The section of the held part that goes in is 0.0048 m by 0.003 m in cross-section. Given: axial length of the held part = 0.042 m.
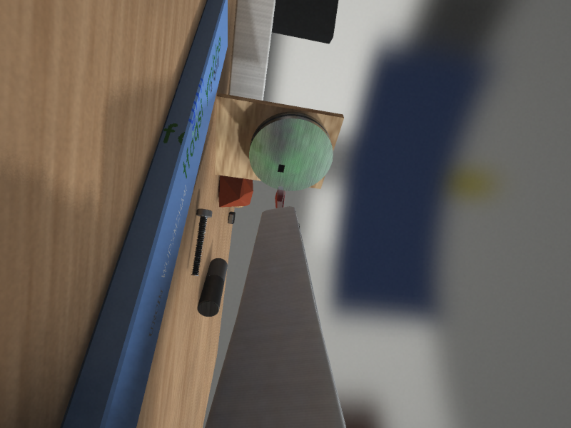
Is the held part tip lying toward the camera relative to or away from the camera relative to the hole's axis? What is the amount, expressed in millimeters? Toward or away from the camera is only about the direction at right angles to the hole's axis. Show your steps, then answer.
Tip at (280, 189), hole at (281, 168)
Gap along the axis ≈ 16.2 mm
Pushed straight in, it lands at (280, 173)
Its miss has a component of 5.3 px away from the camera
Scale that way ≈ 1.29 px/mm
Offset = 5.3 / 1.29 = 4.1 mm
Answer: 4.1 mm away

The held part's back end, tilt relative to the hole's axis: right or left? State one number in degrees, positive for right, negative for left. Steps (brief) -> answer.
Tip at (280, 189)
10 mm back along its center line: (279, 200)
If it were straight, that would be at (280, 199)
The difference has a component of 0.1 px left
At about 1.71 px/mm, that's 0.1 / 1.71 = 0.1 mm
Its back end leans asin(0.1 / 10) = 1° that way, so its tip points right
Answer: -1
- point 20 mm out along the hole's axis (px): (281, 187)
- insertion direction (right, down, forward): [-0.01, -0.68, 0.73]
